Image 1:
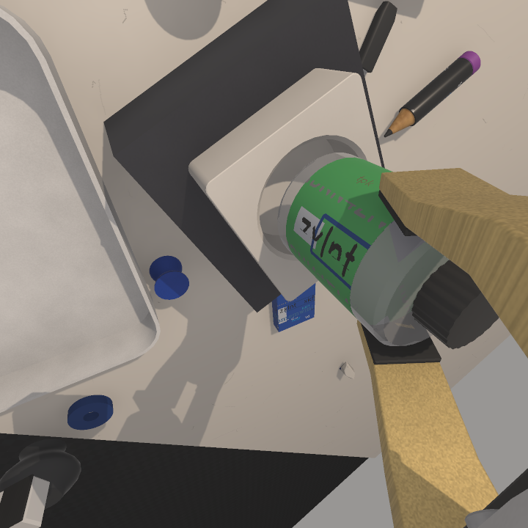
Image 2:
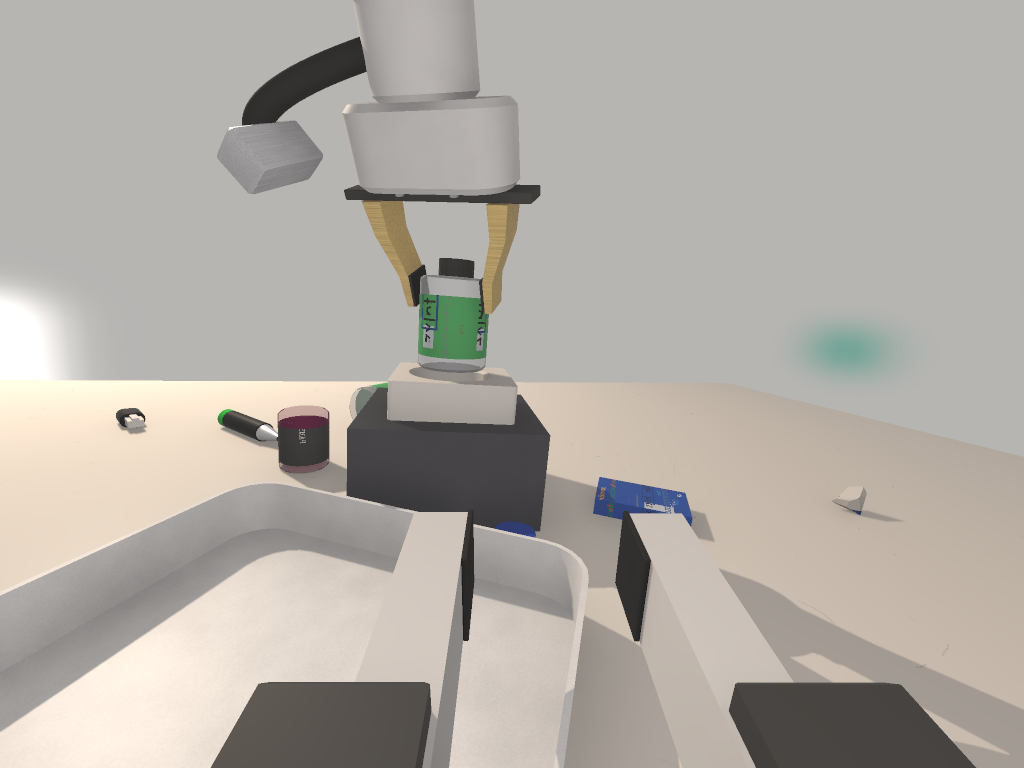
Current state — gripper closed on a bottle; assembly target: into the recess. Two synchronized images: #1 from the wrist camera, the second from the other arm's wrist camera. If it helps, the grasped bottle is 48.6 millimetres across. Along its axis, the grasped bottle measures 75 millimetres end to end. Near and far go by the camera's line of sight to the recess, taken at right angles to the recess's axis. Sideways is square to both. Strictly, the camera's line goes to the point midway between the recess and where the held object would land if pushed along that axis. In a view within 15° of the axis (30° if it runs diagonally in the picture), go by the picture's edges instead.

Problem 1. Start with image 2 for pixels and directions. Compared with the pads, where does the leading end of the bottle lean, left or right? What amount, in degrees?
0°
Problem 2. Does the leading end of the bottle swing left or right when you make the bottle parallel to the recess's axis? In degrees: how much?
0°
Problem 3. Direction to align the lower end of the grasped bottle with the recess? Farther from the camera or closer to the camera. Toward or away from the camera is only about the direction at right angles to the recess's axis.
Closer
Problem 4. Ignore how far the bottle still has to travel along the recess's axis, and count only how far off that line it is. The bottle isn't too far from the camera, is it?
Yes, it is.
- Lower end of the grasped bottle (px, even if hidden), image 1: (324, 207)
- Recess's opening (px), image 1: (317, 204)
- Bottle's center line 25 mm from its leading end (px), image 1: (360, 232)
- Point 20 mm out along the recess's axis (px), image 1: (344, 223)
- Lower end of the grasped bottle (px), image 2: (451, 367)
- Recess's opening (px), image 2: (451, 373)
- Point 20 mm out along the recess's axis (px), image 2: (452, 345)
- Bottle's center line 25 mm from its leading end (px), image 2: (453, 332)
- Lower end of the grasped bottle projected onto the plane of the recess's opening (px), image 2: (451, 373)
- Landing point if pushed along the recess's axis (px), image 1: (318, 203)
